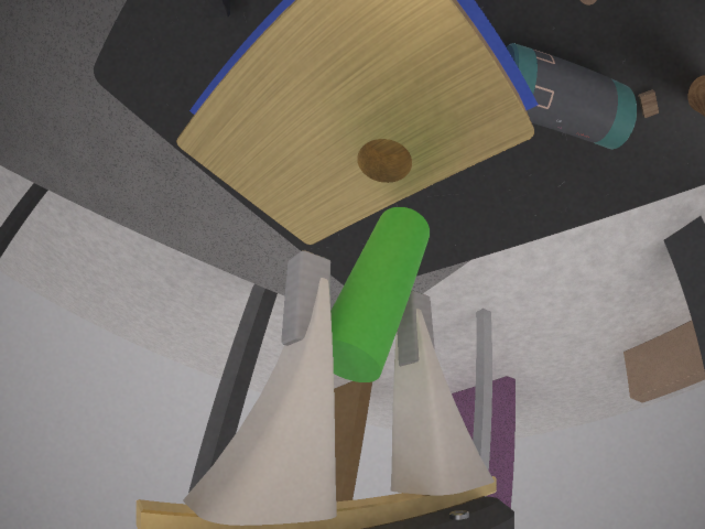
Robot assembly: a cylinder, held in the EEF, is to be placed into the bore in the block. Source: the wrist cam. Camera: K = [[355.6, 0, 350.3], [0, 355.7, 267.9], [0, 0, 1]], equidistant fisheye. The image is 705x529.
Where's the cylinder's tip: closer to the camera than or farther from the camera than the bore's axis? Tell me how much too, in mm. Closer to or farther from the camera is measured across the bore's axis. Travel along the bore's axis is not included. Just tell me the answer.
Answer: 16.6 mm farther
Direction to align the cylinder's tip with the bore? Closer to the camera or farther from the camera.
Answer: closer
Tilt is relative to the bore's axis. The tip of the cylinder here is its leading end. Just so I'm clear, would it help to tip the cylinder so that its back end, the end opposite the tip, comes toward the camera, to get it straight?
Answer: No
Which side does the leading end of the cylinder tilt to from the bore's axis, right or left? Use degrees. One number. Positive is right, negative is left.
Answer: 11
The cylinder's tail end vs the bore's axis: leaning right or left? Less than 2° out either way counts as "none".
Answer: left
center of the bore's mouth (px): [384, 161]
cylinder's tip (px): [403, 229]
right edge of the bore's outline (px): [412, 165]
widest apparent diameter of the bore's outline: 55 px
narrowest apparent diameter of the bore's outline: 43 px
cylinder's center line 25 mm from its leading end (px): [383, 277]
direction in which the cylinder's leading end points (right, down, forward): [0.36, -0.66, 0.66]
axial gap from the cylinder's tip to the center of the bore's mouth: 15.6 mm
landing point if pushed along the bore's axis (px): [406, 199]
